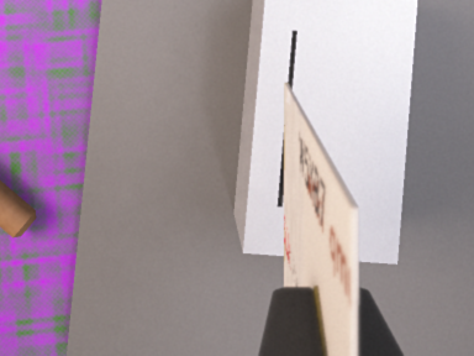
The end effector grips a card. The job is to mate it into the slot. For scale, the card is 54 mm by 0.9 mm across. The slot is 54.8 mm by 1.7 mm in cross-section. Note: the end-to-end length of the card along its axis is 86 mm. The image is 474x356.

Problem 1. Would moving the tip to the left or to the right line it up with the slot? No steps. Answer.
Right
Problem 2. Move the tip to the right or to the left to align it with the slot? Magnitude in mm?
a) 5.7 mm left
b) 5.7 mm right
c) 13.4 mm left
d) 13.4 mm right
b
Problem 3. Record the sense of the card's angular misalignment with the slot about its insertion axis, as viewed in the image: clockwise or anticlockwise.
anticlockwise
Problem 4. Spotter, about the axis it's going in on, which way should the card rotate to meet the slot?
Clockwise
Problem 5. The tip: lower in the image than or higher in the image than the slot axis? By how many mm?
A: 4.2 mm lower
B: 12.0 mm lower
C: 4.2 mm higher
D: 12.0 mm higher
B
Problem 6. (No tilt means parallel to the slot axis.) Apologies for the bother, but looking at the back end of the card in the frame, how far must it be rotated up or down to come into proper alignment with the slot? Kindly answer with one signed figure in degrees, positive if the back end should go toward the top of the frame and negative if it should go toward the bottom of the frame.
+4°
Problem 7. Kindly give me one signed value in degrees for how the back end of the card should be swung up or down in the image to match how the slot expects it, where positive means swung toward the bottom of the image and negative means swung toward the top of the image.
-4°
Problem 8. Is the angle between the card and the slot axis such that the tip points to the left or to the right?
Right
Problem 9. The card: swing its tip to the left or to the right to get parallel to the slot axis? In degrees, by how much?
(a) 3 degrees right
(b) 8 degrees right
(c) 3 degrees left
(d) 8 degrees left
c
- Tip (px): (285,186)
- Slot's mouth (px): (287,118)
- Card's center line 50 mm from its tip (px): (313,281)
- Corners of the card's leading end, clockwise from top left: (284,87), (287,87), (287,283), (283,283)
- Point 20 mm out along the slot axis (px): (298,129)
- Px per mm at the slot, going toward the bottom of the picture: 3.2
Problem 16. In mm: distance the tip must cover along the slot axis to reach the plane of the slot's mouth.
Unclear when looking along the axis: probably 24 to 45 mm. A look from the side would settle it.
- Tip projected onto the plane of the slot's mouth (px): (269,157)
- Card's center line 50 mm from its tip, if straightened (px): (328,260)
